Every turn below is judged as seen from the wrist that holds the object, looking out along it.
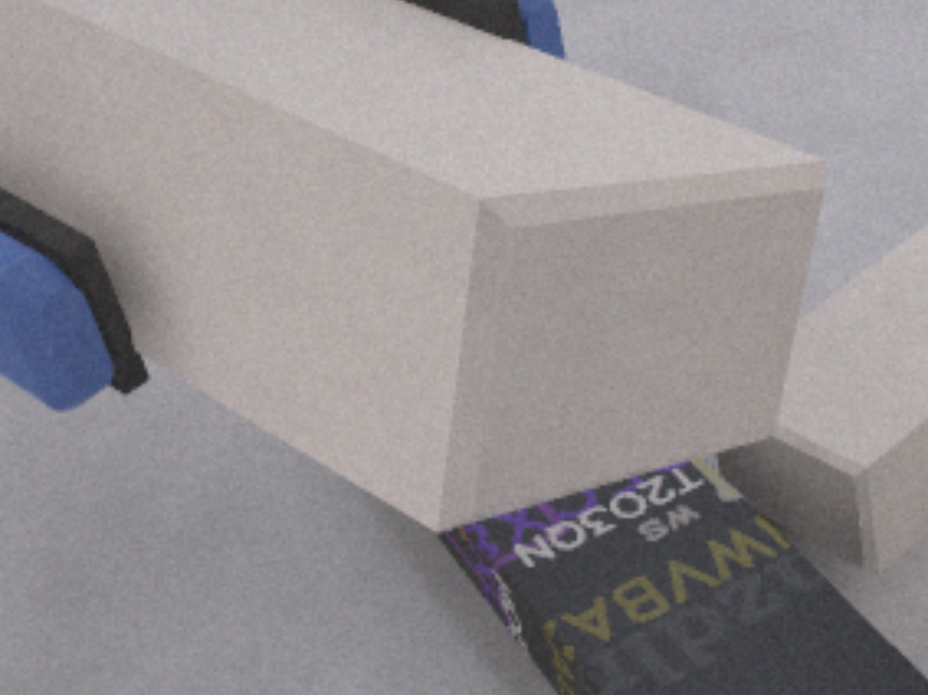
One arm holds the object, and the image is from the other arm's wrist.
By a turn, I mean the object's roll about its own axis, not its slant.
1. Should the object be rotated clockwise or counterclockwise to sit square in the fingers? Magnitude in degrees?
clockwise, 24°
